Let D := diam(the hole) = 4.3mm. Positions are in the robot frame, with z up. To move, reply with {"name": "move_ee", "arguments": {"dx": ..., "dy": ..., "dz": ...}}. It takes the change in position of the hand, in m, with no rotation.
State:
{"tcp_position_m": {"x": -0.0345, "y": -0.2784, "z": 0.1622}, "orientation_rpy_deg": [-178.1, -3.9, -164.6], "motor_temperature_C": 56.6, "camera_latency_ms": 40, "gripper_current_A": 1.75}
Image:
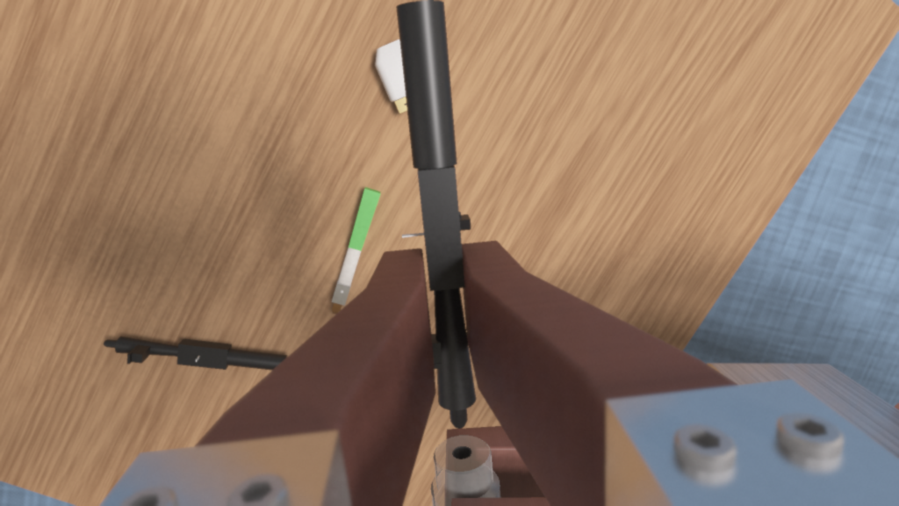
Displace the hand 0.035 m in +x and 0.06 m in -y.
{"name": "move_ee", "arguments": {"dx": 0.0350, "dy": -0.0600, "dz": 0.0000}}
